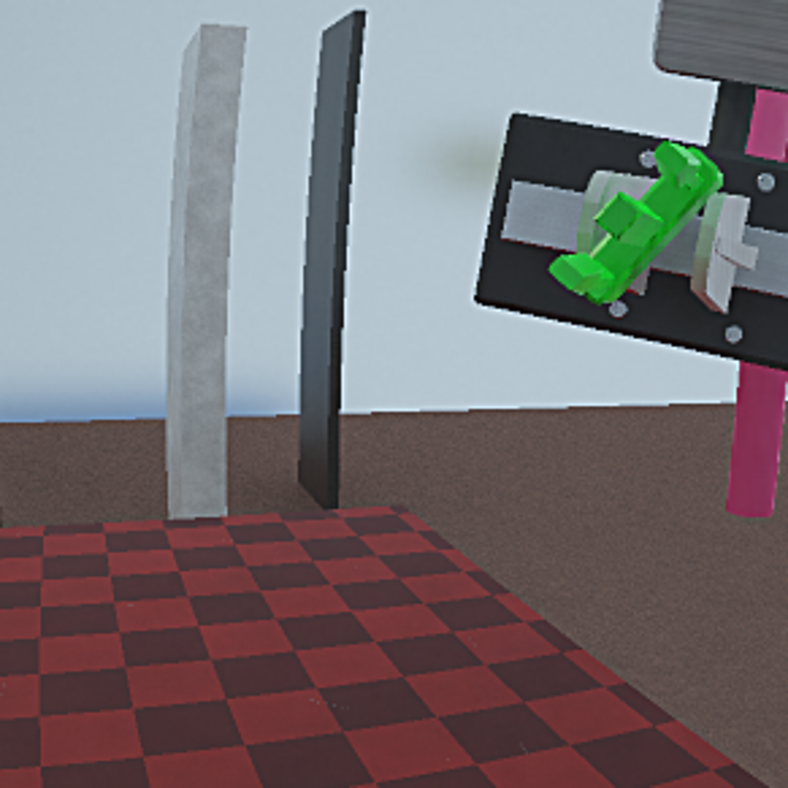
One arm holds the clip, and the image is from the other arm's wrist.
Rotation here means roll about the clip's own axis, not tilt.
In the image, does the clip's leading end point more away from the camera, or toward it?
toward
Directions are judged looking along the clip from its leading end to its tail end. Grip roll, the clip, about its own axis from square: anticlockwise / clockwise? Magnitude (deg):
clockwise, 31°
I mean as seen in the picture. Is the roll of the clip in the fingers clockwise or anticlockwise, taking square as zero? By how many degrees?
clockwise, 31°
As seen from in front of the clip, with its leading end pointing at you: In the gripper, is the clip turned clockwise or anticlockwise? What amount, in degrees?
clockwise, 31°
